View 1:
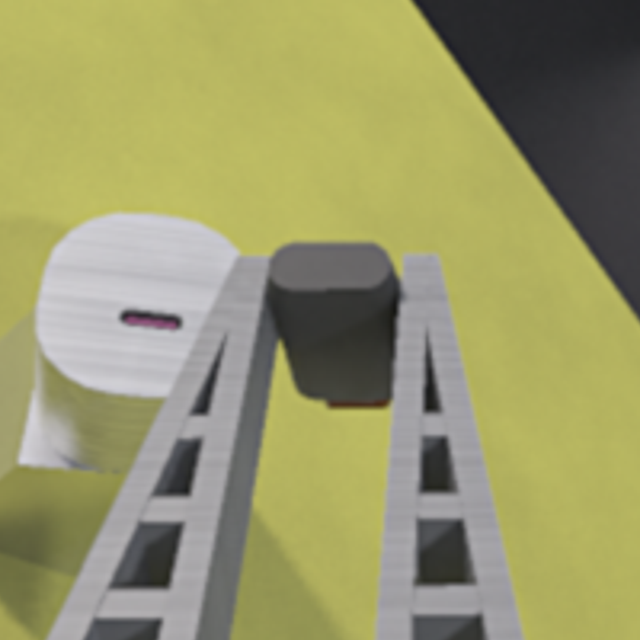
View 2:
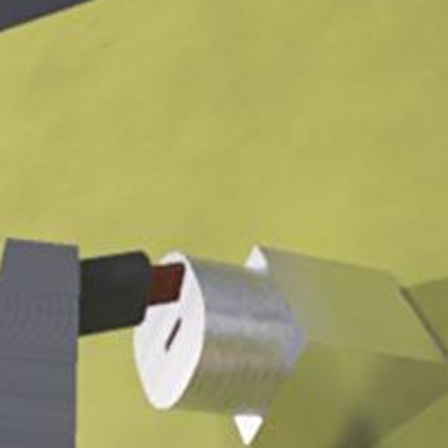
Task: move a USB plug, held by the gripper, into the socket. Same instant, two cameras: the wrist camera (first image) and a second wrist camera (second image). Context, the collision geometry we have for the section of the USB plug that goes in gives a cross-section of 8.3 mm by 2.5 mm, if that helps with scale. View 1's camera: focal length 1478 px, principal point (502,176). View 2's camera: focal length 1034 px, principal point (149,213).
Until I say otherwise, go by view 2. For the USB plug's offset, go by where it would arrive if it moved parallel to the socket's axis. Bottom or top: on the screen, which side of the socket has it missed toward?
top
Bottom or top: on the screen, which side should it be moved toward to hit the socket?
bottom
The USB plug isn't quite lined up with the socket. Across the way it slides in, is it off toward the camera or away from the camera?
toward
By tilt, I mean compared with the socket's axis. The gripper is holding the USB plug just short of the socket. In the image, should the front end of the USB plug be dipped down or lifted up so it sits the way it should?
down
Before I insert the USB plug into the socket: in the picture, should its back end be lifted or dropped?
Lifted
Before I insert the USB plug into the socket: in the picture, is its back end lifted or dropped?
Dropped
